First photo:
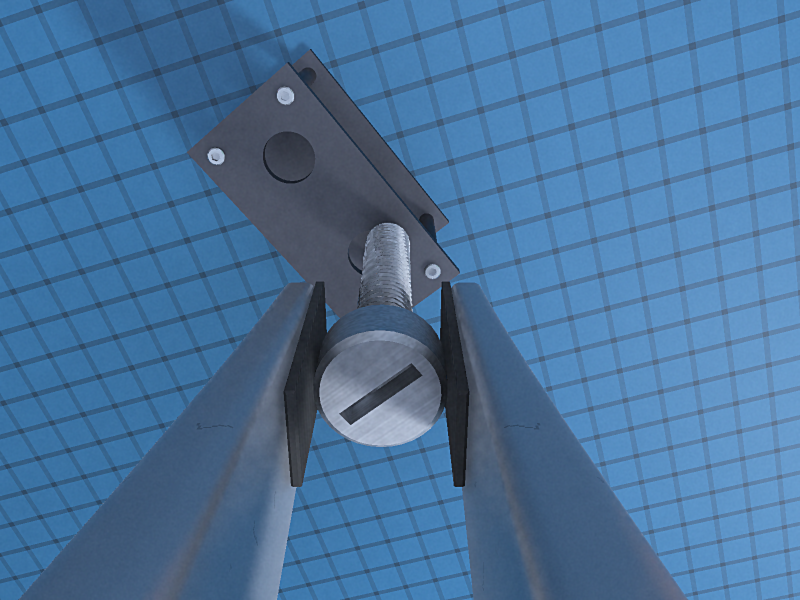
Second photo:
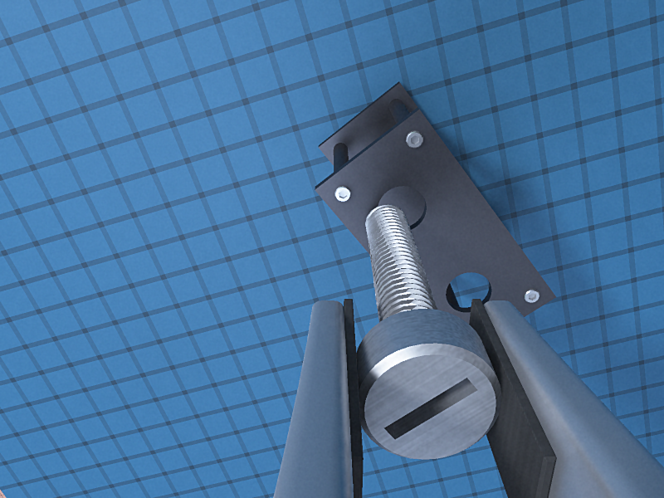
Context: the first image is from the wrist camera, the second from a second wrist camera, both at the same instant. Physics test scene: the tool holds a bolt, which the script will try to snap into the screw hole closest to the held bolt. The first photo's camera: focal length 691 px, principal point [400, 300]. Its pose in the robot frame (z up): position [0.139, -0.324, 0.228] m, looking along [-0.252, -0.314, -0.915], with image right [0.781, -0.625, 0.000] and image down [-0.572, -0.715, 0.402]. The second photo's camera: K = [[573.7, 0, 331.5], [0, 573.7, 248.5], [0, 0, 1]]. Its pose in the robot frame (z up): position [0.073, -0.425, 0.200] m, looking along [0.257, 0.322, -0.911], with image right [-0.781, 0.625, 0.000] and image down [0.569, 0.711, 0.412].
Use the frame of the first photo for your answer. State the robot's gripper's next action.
Shift the bolt 3.9 mm to the left and 4.1 mm further from the camera. Then push it straight in.
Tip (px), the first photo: [387, 242]
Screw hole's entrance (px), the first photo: [372, 254]
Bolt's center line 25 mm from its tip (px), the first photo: [386, 276]
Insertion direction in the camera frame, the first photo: [0.00, -0.40, 0.92]
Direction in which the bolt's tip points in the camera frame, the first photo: [0.00, -0.40, 0.92]
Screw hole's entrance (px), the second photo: [402, 209]
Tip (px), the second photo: [386, 223]
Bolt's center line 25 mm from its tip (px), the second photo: [395, 262]
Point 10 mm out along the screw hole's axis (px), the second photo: [406, 222]
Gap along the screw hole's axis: 1.1 mm
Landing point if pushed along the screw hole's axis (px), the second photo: [386, 221]
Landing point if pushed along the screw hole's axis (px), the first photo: [387, 241]
